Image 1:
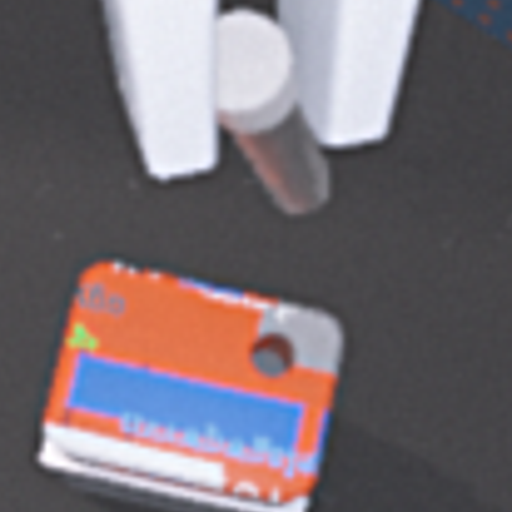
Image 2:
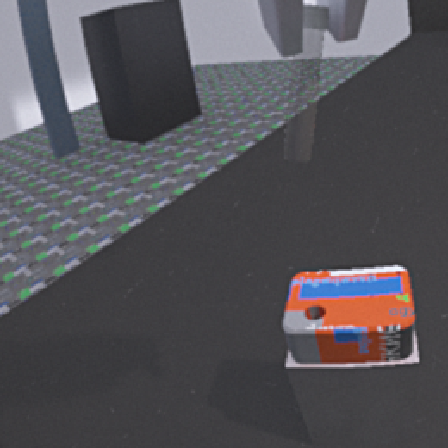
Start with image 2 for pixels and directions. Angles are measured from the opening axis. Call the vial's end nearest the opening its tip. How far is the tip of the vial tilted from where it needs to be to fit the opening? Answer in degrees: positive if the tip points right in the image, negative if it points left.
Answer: -14°
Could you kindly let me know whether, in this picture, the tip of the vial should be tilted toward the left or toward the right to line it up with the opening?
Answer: The tip should be tilted toward the right.
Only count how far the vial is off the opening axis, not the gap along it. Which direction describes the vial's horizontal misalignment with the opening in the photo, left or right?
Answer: Right
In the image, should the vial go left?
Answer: Yes
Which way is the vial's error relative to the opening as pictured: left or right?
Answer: Right
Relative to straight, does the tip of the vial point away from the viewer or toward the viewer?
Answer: toward
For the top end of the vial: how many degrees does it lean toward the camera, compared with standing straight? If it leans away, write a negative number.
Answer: -3°
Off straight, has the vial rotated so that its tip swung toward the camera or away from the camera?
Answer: Toward the camera
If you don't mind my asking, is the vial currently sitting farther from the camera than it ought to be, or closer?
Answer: closer
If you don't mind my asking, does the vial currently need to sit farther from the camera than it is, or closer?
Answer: farther
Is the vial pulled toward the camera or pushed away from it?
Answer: pulled
